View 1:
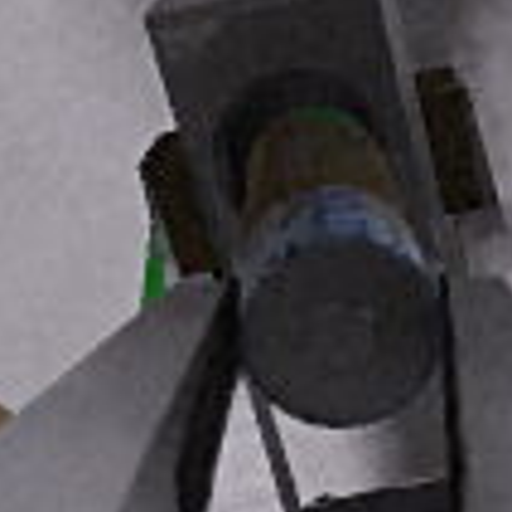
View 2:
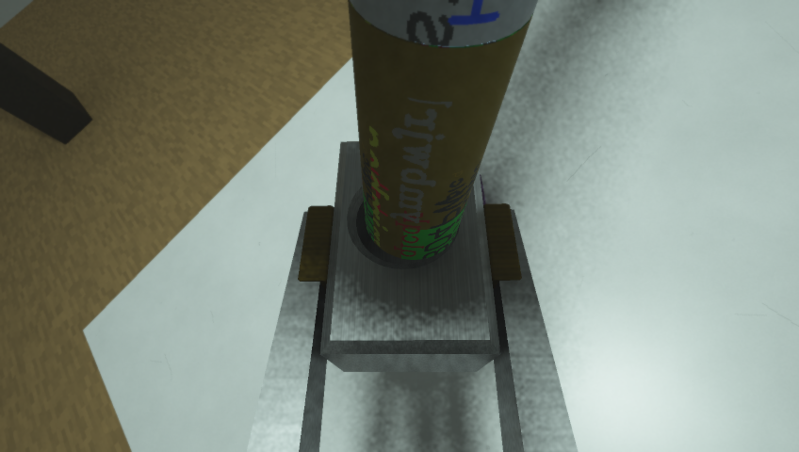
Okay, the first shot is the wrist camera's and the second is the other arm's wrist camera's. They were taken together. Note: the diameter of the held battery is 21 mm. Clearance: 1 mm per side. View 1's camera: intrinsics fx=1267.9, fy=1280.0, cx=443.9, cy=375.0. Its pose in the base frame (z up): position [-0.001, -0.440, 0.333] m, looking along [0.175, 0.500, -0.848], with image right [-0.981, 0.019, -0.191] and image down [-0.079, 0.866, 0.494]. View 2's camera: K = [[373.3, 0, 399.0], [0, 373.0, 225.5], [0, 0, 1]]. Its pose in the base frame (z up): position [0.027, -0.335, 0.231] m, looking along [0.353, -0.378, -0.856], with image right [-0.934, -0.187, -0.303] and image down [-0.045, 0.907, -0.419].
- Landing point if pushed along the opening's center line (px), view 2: [411, 225]
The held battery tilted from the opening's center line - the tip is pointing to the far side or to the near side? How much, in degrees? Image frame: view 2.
Near side, 2°
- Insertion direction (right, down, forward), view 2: [0.03, 0.46, 0.89]
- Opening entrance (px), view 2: [403, 216]
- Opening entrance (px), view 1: [300, 157]
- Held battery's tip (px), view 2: [411, 218]
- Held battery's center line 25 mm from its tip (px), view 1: [323, 218]
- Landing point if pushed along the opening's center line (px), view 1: [316, 169]
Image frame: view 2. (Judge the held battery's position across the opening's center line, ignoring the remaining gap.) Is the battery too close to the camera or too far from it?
Too close
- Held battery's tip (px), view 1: [316, 175]
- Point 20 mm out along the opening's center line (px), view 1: [296, 197]
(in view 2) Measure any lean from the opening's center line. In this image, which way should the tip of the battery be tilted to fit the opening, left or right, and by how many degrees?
Right, 4 degrees
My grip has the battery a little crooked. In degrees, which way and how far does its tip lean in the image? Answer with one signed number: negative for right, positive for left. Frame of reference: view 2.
4°
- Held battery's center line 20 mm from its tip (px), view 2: [419, 161]
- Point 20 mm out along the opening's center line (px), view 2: [401, 164]
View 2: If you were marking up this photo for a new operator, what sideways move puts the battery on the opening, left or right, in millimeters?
Left, 2.0 mm
